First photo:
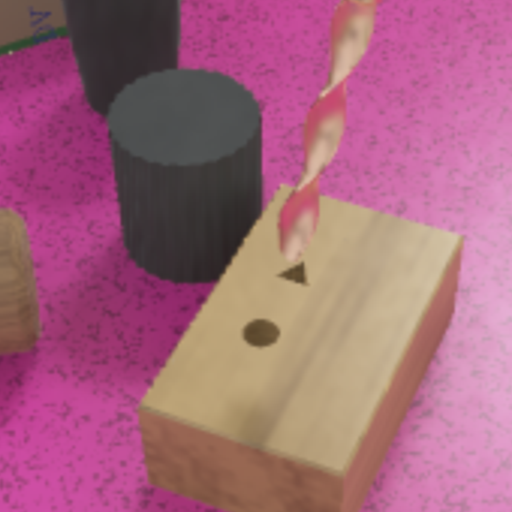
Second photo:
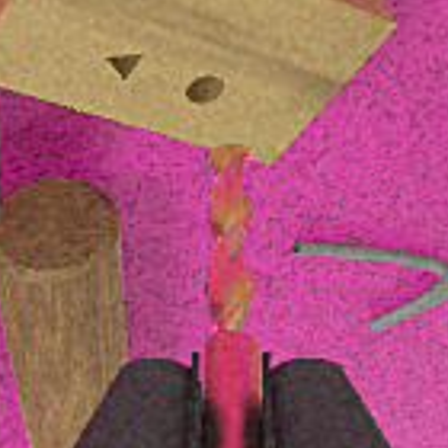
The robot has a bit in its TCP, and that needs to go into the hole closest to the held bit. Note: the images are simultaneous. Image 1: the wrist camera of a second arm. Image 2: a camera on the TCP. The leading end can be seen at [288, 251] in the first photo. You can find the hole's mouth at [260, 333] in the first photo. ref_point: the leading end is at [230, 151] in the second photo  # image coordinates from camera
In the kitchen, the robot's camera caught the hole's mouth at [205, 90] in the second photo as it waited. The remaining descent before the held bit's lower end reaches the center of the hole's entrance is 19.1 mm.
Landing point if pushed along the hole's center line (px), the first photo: [289, 329]
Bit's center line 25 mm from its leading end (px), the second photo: [231, 250]
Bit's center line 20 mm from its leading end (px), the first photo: [319, 143]
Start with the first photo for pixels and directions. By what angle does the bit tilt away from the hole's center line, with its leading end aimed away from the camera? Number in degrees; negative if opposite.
-16
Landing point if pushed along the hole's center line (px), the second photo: [205, 68]
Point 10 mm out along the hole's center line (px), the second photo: [217, 132]
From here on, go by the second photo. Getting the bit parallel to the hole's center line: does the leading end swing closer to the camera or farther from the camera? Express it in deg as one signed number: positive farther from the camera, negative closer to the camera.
-19
